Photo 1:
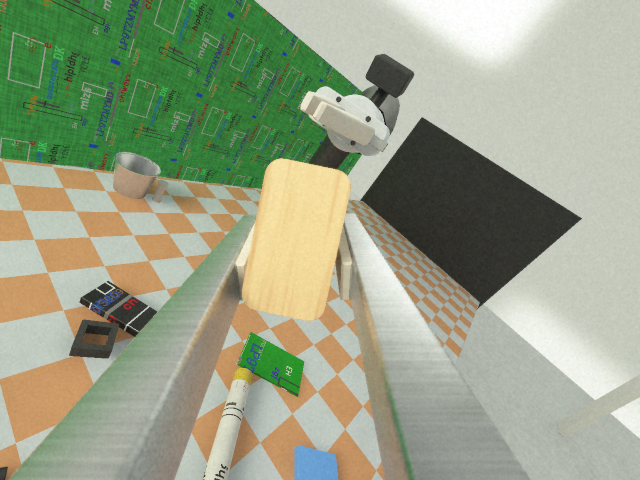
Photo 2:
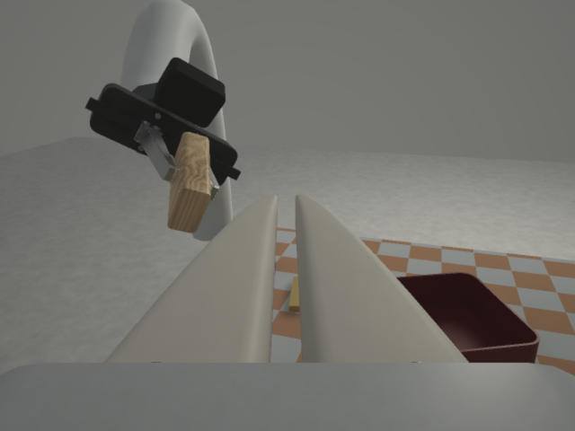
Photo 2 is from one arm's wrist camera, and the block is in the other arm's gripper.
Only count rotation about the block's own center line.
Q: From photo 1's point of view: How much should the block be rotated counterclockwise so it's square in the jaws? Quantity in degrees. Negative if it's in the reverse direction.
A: +12

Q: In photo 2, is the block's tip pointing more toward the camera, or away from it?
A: toward
